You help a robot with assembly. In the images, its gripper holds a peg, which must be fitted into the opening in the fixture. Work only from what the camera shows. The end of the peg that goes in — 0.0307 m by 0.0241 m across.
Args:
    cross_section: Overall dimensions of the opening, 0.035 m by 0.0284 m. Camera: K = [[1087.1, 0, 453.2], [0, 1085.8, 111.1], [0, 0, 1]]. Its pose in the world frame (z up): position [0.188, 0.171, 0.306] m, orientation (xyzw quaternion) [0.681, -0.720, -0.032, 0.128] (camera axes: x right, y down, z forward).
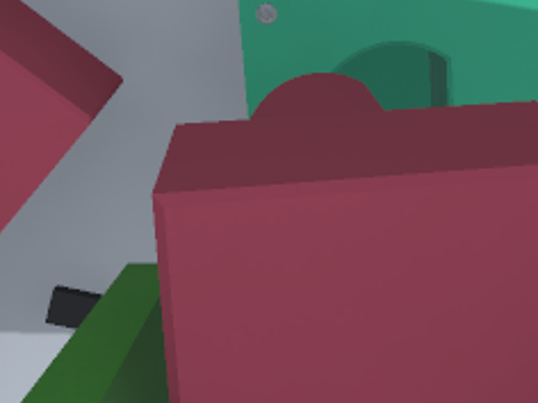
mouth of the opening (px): (398, 127)
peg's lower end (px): (323, 149)
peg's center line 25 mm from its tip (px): (333, 178)
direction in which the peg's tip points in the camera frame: [-0.19, -0.17, 0.97]
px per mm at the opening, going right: 4.7
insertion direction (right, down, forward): [-0.14, -0.22, 0.97]
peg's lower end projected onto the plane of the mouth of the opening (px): (321, 132)
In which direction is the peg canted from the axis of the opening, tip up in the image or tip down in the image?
down
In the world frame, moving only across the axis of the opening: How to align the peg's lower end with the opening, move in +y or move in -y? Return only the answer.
-y
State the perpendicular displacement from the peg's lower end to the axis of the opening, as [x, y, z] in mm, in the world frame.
[-0.2, -16.2, 0.0]
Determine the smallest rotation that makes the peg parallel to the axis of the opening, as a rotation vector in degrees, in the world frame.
[-3, -3, 0]
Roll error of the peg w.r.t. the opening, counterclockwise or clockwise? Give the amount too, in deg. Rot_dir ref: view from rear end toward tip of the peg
1° clockwise
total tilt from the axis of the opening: 4°
